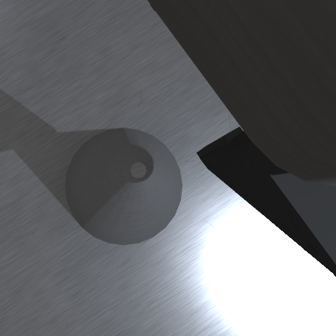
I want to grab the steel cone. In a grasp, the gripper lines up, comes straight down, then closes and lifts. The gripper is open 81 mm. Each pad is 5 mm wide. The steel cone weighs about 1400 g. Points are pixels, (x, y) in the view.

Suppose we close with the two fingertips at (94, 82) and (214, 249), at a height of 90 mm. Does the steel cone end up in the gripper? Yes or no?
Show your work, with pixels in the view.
Way in: clear.
The fingers overlap it by 11 mm from their tips.
They meet a corner or a slope.
That's too steep for friction to hold.
Answer: No
